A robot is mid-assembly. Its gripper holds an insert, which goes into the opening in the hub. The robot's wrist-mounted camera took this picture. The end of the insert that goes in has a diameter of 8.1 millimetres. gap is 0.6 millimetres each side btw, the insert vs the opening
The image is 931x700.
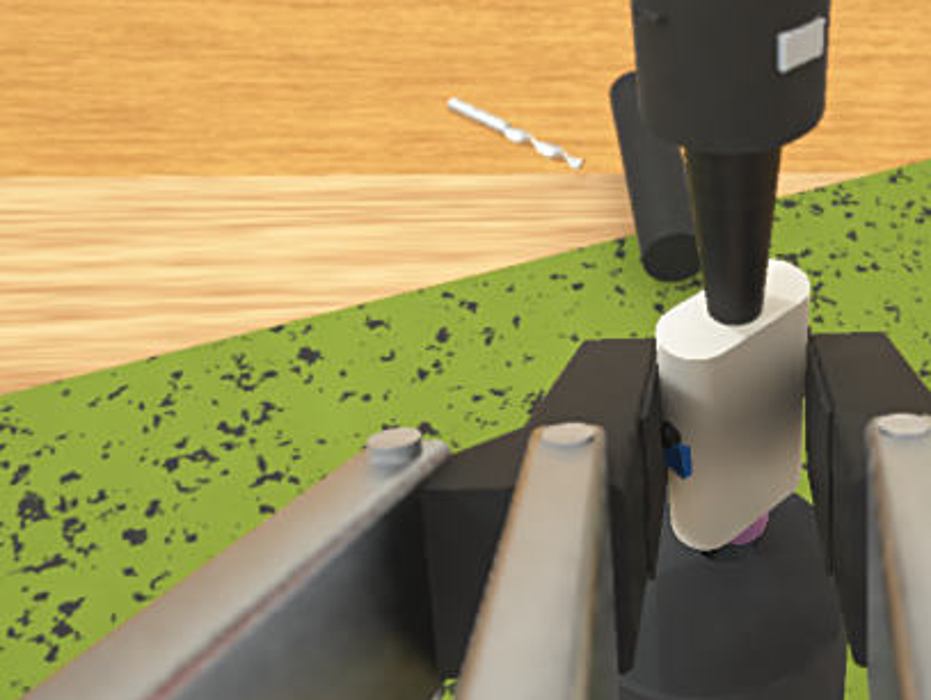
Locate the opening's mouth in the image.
[726, 535]
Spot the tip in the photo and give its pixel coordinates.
[737, 520]
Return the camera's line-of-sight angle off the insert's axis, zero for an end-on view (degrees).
36.2
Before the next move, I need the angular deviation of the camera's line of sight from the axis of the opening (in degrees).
41.8
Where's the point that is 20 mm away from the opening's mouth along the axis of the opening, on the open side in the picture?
[723, 429]
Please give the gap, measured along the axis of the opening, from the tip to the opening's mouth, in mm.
3.3
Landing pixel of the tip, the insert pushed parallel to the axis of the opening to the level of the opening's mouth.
[738, 537]
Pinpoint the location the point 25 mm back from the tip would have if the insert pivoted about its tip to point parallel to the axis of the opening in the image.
[734, 380]
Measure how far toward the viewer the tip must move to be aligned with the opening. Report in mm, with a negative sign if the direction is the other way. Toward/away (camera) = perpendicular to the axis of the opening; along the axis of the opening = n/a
-0.3
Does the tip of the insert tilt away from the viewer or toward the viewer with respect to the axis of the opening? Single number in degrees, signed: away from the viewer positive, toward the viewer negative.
6.5
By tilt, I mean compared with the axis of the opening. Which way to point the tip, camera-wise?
Toward the camera.
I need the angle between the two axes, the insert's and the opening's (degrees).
6.5
